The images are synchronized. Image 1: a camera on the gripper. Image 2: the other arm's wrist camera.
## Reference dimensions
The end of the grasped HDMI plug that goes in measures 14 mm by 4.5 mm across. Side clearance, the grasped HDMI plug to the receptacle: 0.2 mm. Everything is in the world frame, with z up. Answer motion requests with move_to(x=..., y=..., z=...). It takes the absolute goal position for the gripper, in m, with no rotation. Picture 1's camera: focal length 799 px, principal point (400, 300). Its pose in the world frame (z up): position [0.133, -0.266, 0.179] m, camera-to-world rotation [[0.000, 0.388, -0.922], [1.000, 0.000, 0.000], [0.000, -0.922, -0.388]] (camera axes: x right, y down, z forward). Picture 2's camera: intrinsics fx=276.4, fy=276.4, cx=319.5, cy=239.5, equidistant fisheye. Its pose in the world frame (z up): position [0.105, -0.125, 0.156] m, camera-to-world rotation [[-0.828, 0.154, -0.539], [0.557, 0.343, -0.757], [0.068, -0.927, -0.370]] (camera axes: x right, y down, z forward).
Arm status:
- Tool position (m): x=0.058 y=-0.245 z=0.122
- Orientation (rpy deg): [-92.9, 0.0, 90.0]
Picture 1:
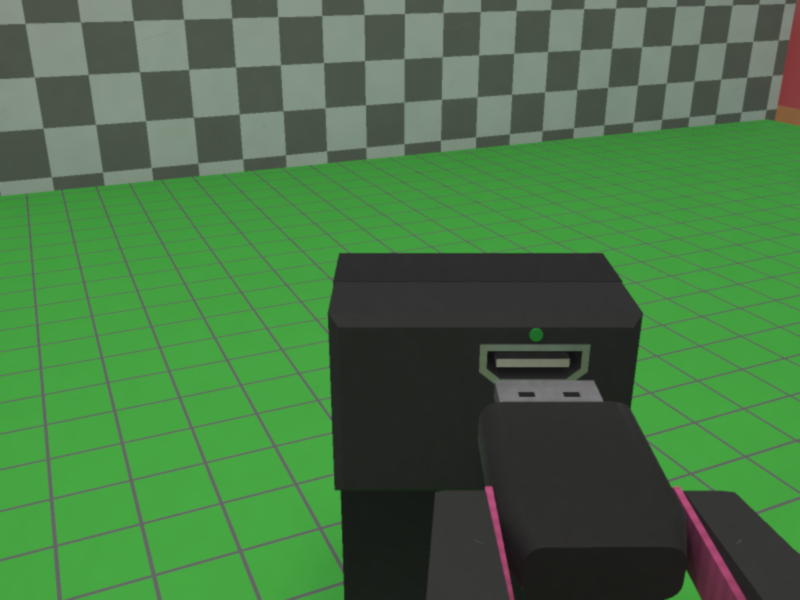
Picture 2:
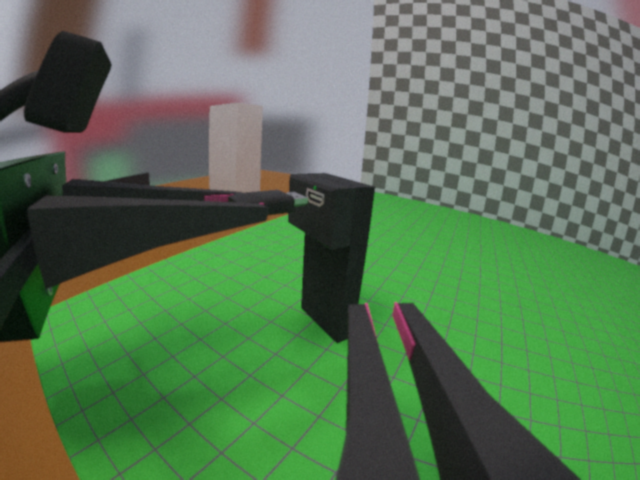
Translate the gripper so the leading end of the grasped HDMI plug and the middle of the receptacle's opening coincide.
move_to(x=0.050, y=-0.245, z=0.122)
